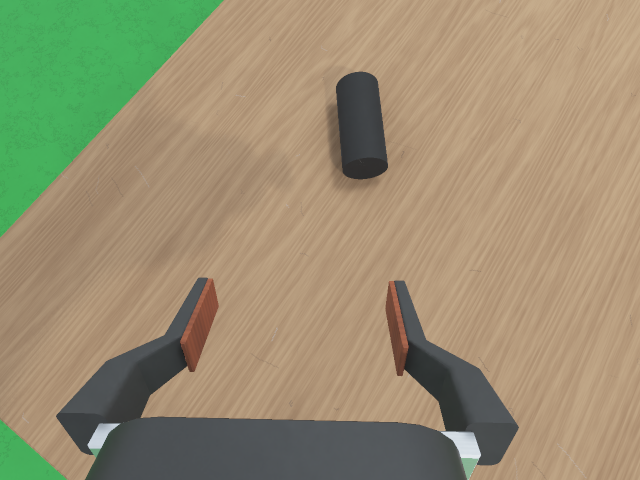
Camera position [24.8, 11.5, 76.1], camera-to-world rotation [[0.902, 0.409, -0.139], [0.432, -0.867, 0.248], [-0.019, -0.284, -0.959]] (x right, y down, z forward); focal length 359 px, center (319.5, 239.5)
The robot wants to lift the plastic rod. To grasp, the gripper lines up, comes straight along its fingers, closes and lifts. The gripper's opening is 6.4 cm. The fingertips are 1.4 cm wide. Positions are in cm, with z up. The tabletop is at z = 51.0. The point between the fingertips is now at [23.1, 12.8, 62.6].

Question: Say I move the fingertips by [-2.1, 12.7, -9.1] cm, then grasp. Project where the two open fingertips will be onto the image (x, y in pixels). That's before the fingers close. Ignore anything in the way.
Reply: [317, 136] and [407, 137]

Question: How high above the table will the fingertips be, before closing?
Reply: 2.6 cm

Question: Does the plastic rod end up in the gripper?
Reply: Yes.

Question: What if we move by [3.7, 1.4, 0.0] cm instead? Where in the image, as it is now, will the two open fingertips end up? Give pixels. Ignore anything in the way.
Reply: [319, 301] and [493, 303]

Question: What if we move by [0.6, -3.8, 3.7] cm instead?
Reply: [116, 416] and [373, 422]

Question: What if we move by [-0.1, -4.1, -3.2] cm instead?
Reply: [187, 387] and [335, 390]

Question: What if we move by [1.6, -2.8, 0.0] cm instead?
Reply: [215, 382] and [398, 386]
